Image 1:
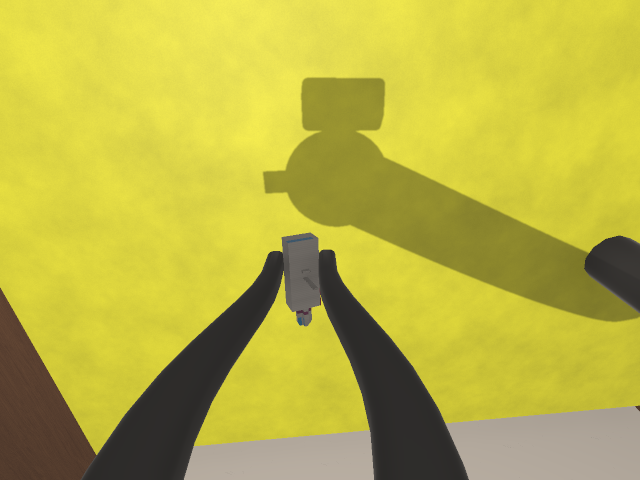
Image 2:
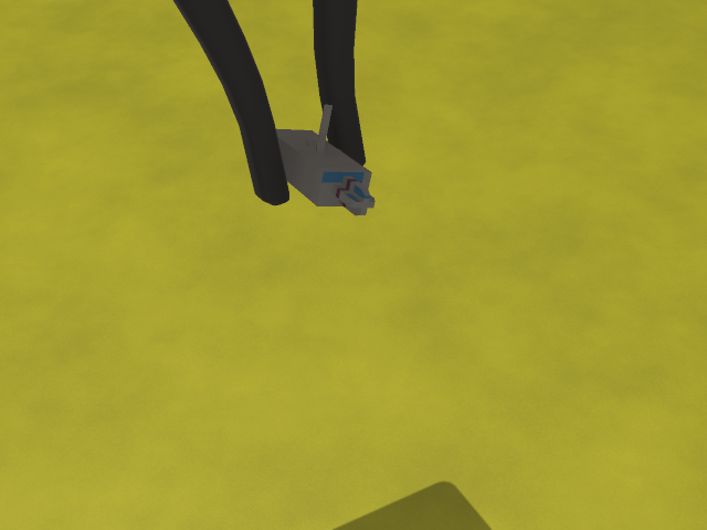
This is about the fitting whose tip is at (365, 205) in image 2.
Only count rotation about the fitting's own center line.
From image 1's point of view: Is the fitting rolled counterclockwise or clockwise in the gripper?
Counterclockwise
